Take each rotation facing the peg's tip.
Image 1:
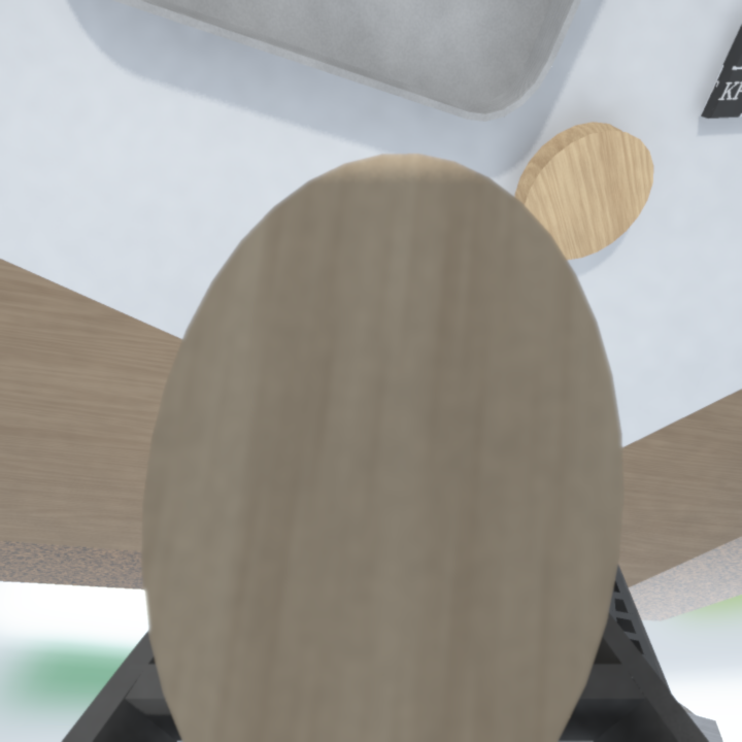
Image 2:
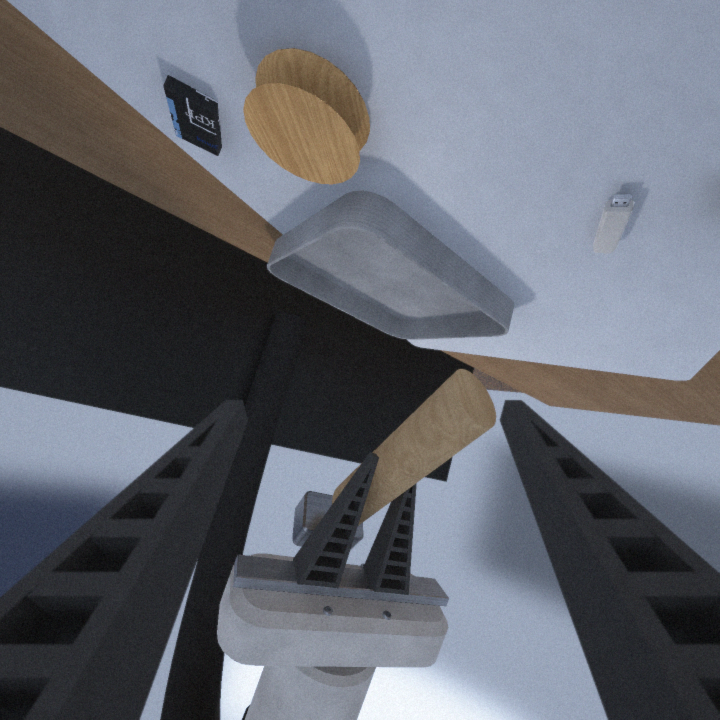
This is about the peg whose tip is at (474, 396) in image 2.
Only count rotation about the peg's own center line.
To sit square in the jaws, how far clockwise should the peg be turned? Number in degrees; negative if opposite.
6
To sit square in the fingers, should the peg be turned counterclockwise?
no
